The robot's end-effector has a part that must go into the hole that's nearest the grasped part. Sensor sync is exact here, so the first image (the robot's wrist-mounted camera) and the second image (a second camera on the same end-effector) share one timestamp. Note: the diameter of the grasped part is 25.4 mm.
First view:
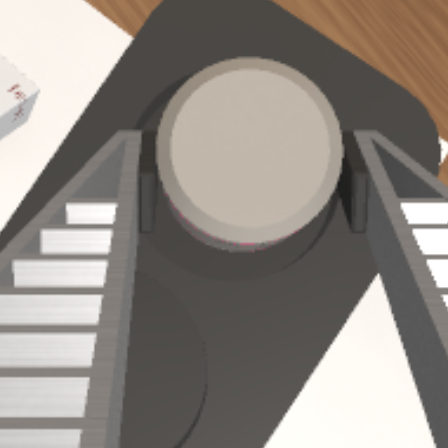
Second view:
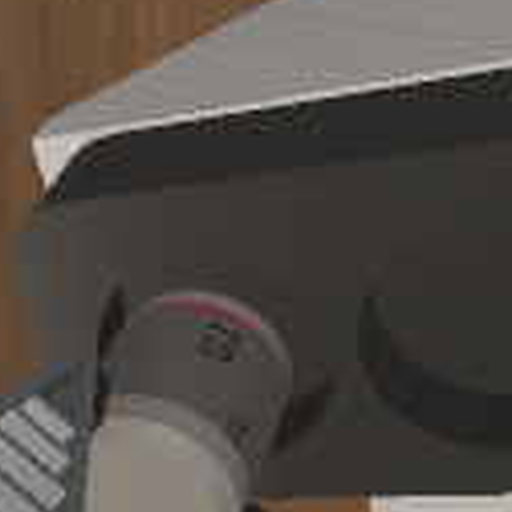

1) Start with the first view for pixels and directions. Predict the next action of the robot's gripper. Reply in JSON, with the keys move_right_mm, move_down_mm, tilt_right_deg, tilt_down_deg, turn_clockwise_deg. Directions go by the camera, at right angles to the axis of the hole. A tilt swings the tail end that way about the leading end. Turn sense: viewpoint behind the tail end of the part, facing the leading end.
{"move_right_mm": -1.1, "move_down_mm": -0.1, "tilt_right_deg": 0, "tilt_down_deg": 0, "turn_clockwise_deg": 0}
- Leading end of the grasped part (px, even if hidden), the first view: (240, 172)
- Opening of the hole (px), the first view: (233, 172)
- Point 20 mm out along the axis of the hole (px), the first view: (237, 158)
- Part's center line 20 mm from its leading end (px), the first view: (245, 158)
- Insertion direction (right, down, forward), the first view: [0.00, 0.11, 0.99]
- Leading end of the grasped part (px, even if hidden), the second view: (206, 358)
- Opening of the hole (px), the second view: (211, 363)
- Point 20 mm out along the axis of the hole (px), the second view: (173, 448)
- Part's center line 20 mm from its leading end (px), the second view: (167, 443)
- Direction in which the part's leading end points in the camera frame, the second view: [0.35, -0.62, 0.70]
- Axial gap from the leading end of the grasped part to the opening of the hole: 0.2 mm
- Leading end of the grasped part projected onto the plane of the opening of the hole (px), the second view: (206, 358)
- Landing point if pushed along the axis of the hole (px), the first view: (240, 172)
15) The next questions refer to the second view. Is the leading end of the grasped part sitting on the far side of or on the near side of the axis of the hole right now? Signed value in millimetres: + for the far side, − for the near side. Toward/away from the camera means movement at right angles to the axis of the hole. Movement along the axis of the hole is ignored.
-0.5
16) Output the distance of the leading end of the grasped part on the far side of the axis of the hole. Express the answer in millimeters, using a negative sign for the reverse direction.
-0.5
